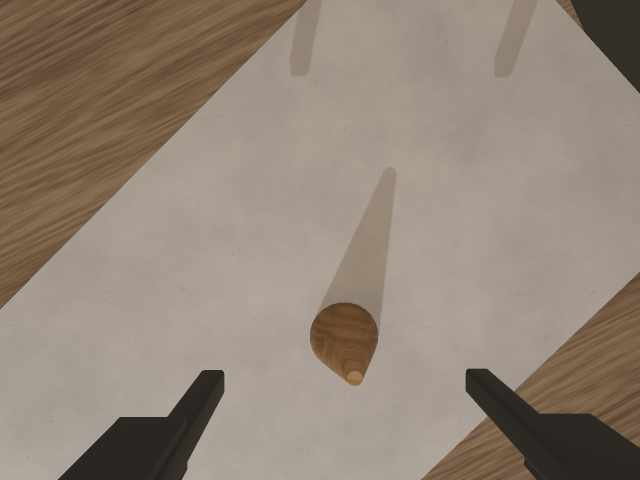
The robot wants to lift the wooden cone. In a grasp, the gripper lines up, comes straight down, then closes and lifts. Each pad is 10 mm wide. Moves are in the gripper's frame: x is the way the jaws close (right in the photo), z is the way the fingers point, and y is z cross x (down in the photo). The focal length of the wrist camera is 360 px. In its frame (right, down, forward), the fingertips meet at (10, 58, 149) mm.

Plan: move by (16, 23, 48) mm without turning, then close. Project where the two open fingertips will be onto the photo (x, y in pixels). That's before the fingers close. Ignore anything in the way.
(277, 383) and (457, 381)

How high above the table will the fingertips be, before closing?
44 mm

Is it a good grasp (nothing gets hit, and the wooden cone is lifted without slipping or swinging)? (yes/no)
no

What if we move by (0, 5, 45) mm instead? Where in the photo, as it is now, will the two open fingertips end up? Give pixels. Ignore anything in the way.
(245, 352) and (429, 351)

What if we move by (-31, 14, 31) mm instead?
(178, 381) and (376, 379)

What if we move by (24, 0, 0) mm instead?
(284, 380) and (522, 378)
